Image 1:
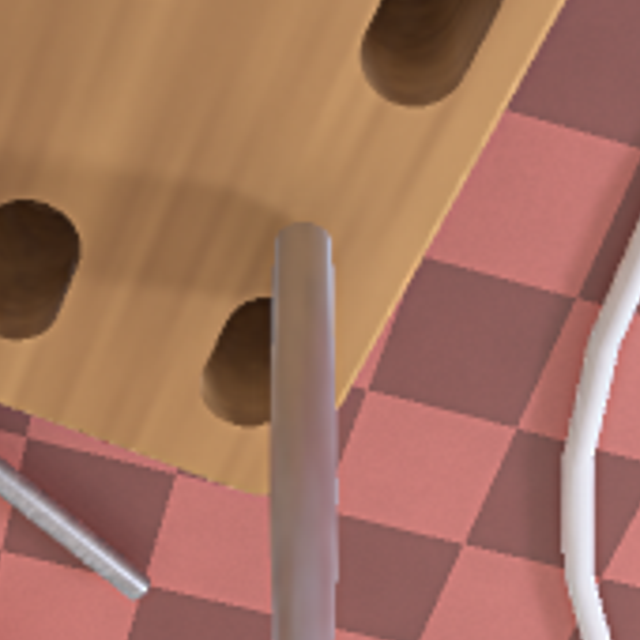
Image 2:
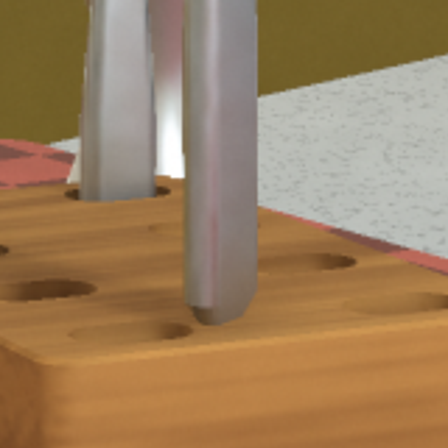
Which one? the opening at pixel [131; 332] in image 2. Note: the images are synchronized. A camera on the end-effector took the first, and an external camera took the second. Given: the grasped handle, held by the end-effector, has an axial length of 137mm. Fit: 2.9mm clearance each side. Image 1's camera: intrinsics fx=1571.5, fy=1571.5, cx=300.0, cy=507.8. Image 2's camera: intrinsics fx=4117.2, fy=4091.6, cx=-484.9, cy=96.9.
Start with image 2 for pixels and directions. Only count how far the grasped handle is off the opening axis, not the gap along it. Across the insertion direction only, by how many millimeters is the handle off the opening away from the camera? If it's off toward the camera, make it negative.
+9 mm

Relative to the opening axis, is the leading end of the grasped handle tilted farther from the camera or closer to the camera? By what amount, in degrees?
farther, 4.0 degrees

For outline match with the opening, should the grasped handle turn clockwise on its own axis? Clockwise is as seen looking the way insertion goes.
yes
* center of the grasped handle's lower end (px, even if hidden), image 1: (303, 257)
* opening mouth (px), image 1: (259, 363)
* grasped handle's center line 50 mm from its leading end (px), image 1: (303, 529)
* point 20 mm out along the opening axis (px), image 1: (251, 453)
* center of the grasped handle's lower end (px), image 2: (221, 318)
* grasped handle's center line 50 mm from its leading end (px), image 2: (219, 19)
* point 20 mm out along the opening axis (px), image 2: (132, 211)
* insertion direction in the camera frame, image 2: [0.02, 0.98, 0.18]
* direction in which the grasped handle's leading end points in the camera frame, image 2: [0.05, 0.97, 0.25]
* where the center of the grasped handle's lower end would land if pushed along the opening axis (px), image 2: (221, 321)
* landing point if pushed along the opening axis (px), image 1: (303, 255)
